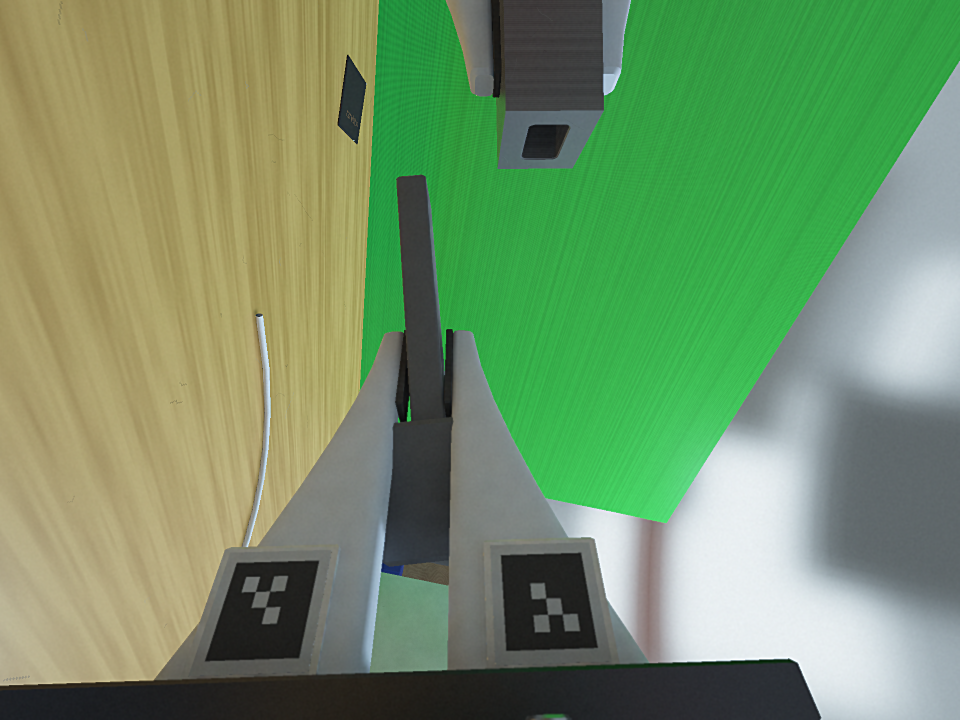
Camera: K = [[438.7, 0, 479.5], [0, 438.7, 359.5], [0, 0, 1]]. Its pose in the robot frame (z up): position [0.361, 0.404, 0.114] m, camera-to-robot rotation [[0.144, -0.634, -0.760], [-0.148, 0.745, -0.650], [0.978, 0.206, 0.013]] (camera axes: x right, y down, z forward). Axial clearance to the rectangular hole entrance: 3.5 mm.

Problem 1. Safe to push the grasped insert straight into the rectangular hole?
Not yet. Tilt the grasped insert's back end 5 degrees left and 15 degrees to the far side, pivoting on its leading end. Move the grasped insert 29.4 mm right and 16.0 mm to the near side. Then slide it straight in.
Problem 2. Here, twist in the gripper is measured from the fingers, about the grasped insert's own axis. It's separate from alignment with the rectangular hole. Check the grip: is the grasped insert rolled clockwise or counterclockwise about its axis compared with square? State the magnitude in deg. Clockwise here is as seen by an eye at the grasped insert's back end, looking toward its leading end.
1 degree counterclockwise
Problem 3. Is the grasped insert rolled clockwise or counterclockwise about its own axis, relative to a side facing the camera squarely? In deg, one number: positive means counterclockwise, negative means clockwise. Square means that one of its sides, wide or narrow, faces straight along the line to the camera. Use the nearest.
5
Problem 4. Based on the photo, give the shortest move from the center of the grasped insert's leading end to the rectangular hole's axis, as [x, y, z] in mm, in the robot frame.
[16.6, 5.6, 28.6]
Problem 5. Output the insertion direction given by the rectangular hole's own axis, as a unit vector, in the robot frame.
[0.64, -0.74, -0.23]
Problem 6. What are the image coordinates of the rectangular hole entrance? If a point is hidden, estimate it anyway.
(543, 143)
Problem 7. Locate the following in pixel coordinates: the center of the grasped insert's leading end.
(414, 191)
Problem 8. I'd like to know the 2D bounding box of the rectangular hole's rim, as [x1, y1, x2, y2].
[520, 125, 570, 159]
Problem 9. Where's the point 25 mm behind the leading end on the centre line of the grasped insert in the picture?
(421, 285)
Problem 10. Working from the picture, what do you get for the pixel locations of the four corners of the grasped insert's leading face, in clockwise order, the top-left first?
(399, 176), (422, 174), (427, 205), (407, 206)
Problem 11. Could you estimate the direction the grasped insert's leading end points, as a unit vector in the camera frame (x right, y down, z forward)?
[-0.10, -0.96, 0.25]
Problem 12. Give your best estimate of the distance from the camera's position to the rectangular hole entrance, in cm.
10.3 cm
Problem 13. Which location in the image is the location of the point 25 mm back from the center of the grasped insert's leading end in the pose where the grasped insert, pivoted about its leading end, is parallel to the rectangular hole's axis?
(416, 293)
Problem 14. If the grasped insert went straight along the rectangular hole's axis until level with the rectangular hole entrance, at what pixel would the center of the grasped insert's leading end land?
(414, 177)
